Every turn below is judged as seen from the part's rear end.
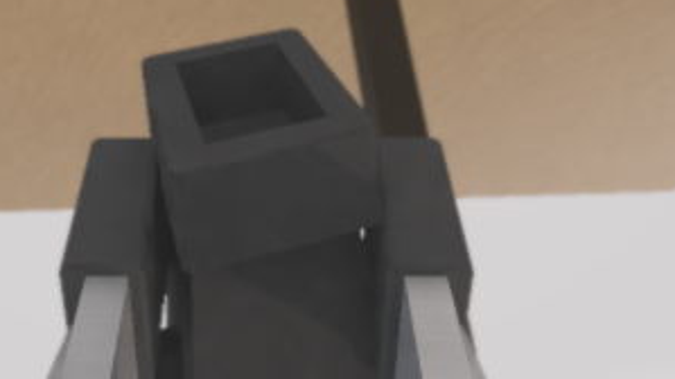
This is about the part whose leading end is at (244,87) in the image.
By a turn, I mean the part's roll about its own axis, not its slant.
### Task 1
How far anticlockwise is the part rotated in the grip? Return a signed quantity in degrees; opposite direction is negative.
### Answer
-14.7
